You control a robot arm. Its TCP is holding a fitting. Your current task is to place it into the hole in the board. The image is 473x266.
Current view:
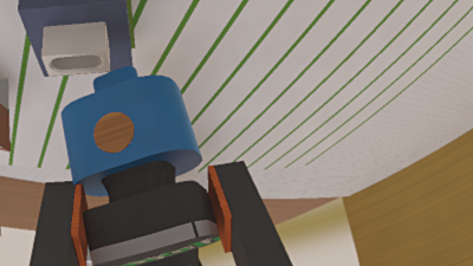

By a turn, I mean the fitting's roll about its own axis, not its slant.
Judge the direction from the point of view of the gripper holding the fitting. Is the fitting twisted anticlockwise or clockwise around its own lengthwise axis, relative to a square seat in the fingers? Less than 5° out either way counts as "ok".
anticlockwise

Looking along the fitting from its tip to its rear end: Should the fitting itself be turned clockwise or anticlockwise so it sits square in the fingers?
anticlockwise

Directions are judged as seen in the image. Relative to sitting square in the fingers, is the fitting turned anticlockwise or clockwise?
anticlockwise

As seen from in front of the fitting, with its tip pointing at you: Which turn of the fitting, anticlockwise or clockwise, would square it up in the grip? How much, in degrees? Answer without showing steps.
anticlockwise, 17°
